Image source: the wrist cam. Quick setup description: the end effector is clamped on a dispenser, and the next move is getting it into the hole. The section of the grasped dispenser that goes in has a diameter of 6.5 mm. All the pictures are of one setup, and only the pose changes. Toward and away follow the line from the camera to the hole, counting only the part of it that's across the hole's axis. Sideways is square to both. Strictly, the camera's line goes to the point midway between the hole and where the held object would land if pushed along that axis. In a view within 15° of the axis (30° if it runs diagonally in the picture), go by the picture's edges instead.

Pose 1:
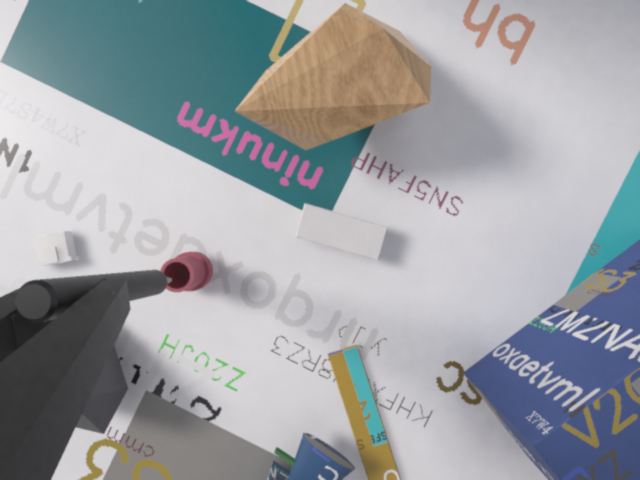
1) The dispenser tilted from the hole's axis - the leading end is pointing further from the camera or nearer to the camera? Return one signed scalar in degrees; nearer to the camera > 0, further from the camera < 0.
-1

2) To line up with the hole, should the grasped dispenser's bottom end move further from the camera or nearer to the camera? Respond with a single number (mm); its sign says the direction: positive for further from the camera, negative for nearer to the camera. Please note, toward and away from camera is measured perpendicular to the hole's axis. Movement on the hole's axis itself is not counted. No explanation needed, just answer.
-0.9
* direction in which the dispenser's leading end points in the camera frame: [0.02, 0.03, 1.00]
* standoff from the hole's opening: 6.2 mm

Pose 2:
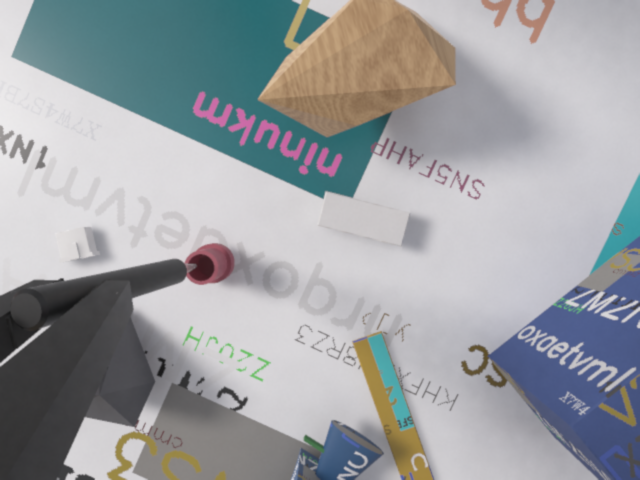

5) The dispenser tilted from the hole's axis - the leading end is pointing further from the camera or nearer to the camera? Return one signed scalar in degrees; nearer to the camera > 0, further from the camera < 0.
+8

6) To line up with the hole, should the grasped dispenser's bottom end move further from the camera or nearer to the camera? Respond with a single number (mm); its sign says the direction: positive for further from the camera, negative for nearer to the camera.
-0.3
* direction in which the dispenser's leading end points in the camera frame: [0.16, -0.06, 0.99]
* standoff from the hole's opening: 6.3 mm

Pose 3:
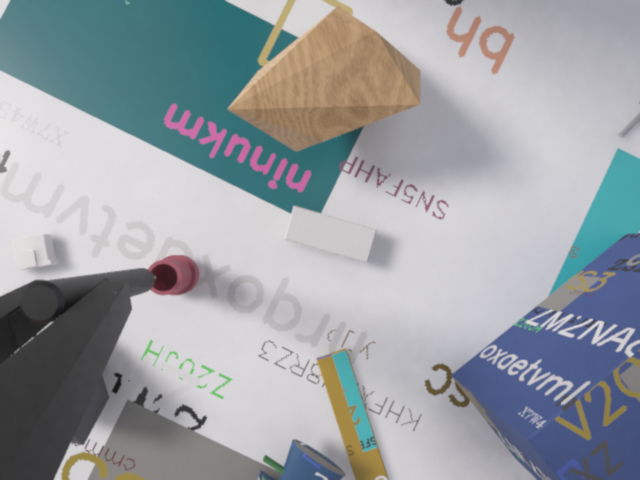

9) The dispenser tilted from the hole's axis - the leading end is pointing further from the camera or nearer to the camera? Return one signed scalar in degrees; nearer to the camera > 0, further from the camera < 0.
-2

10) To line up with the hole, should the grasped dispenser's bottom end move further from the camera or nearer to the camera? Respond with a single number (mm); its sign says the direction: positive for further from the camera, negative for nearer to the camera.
-3.4
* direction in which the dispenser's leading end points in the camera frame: [-0.07, 0.01, 1.00]
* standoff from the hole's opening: 1.1 mm

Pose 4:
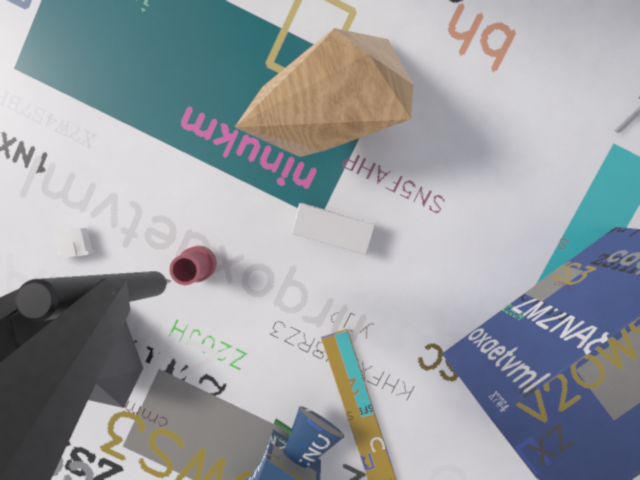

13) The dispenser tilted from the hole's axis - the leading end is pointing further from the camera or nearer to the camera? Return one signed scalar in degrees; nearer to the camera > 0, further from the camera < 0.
-4

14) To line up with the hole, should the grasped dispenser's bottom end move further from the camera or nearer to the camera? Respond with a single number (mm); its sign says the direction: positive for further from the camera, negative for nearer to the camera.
+2.4
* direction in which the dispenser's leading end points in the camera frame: [0.02, 0.04, 1.00]
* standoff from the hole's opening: 29.4 mm

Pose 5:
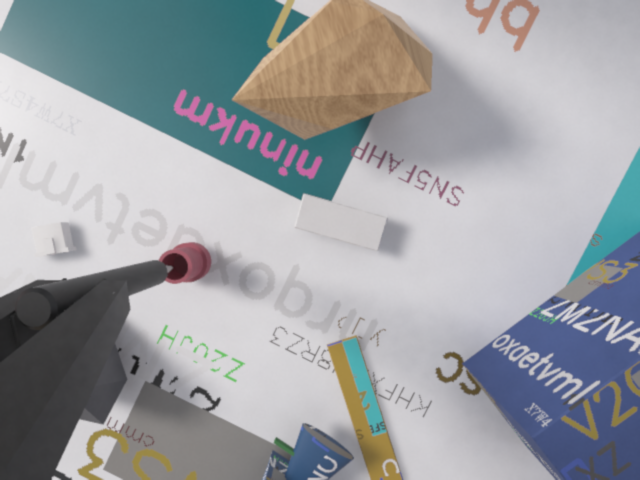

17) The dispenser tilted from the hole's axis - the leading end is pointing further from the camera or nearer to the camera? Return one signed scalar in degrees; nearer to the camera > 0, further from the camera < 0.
0

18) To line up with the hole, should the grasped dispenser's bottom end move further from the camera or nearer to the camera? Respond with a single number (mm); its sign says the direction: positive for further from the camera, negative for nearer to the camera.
0.0
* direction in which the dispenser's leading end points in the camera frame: [0.02, -0.05, 1.00]
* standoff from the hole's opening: 4.5 mm
